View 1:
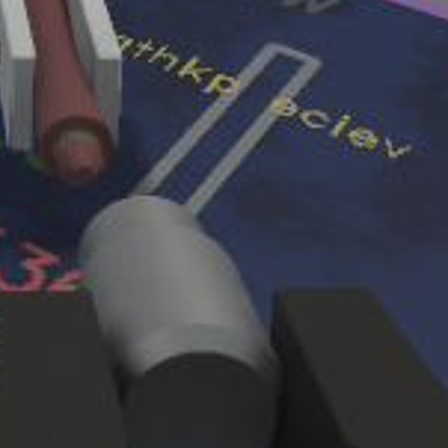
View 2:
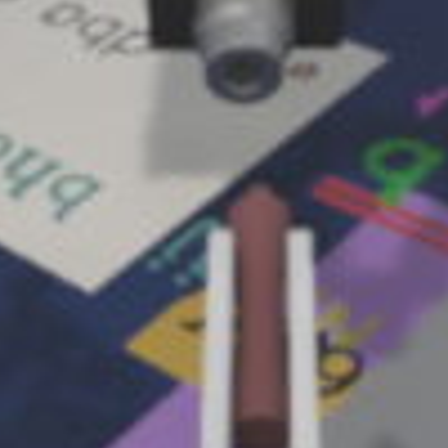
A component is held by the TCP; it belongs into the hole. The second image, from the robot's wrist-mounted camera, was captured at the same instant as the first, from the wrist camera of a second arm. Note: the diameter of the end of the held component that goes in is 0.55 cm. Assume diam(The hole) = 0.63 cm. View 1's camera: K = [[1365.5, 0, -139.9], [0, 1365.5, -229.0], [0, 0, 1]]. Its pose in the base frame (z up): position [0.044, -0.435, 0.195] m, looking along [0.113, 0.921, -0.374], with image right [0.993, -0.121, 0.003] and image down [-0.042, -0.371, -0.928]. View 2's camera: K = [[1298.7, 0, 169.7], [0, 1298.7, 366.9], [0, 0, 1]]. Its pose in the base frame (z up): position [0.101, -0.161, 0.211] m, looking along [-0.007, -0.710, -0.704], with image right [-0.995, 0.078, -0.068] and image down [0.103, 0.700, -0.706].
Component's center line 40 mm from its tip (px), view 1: [41, 13]

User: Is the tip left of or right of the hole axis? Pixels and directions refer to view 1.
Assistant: Left
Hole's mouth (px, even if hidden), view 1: [141, 251]
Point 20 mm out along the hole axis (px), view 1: [107, 150]
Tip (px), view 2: [259, 191]
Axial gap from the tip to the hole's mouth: 20.9 mm
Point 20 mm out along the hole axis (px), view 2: [242, 169]

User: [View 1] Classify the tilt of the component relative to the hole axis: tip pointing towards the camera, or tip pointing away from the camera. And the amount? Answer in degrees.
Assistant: Away, 4°

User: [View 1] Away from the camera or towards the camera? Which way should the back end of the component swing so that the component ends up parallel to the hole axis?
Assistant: Away
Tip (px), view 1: [83, 176]
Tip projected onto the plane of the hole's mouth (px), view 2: [259, 93]

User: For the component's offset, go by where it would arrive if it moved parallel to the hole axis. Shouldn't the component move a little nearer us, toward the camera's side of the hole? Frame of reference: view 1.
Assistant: Yes

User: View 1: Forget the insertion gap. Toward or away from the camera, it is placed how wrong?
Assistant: Too far away from the camera
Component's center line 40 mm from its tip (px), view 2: [260, 406]
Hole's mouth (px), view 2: [243, 75]
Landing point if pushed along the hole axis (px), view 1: [115, 284]

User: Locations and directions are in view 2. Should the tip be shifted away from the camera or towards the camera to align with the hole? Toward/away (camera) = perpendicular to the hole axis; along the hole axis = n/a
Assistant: Towards

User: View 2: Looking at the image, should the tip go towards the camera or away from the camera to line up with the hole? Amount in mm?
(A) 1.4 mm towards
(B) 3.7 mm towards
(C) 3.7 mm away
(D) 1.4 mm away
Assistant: B

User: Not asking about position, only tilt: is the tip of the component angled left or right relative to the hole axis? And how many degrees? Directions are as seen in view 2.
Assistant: 0°
